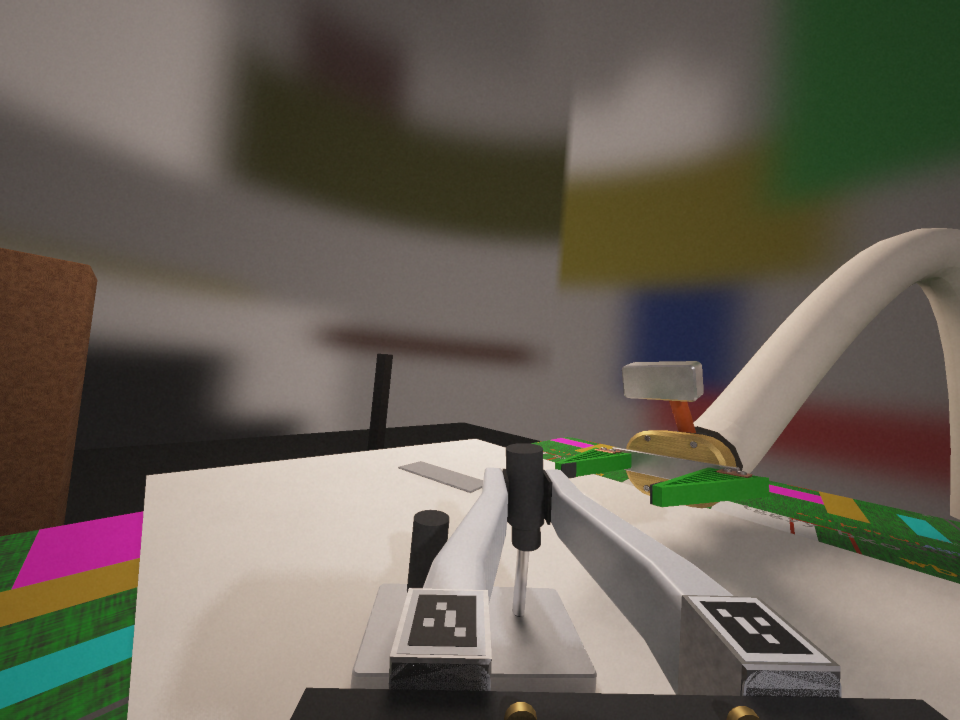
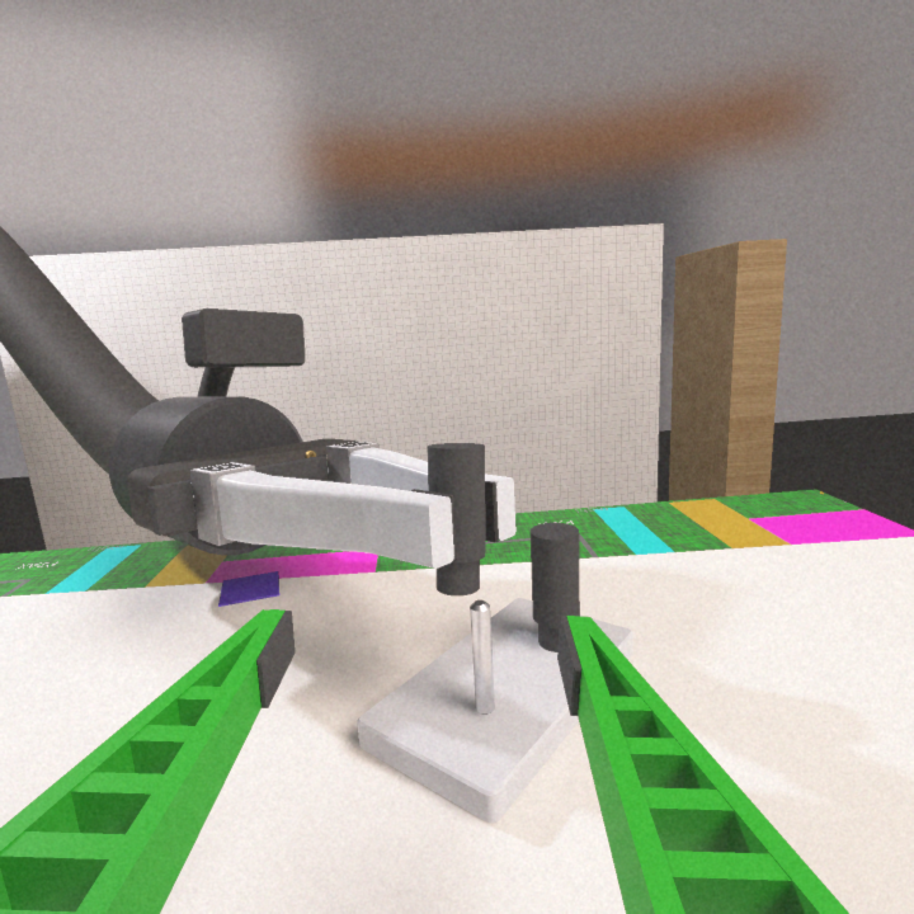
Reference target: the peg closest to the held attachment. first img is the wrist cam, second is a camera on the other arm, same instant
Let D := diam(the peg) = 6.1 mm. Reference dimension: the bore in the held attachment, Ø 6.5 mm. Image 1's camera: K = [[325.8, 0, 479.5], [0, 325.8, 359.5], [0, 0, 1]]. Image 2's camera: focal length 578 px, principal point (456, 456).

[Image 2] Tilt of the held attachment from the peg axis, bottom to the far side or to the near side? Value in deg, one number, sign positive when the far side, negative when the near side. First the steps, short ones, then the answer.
If it were straight, the held attachment would be seen about 64° from end-on
It's seen about 70° from end-on
Its top leans 70 - 64 = 6° to the far side, so its bottom points to the near side
So: -6
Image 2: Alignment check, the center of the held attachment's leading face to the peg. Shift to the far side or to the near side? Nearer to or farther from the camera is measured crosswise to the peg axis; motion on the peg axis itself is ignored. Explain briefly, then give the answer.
Image 2: bottom at (458, 588), peg at (479, 602)
Image 1: bottom at (526, 543), peg at (524, 536)
Let g be the gap along the axis, d the offset away from image 2's camera, and s the offset to the right in image 2
s ≈ -6.3 mm
In image 2 it looks 4.5 mm out along the axis: 0.89 g + 0.46 d + 0.01 s = 4.5
In image 1 it looks -2.5 mm out along the axis: 0.9 g - 0.34 d + 0.25 s = -2.5
Solving: g = 1.6 mm, d = 6.9 mm
So: near side
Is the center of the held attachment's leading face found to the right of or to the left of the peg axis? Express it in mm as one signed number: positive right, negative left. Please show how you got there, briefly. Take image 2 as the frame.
Bottom at (458, 588), peg at (479, 602)
Gap along the axis ≈ 1.6 mm
Pushed straight on, it lands at (458, 593)
Its miss has a component of 20.8 px left
Scale that way ≈ 3.29 px/mm
Offset = 20.8 / 3.29 = 6.3 mm
So: -6.3
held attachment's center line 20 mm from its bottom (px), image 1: (525, 500)
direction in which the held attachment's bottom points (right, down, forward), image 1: [0.02, 1.00, 0.01]
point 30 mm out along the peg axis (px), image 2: (474, 507)
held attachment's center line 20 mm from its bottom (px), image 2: (457, 525)
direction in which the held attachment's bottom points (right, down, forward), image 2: [0.01, 0.99, 0.12]
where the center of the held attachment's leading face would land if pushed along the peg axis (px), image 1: (526, 546)
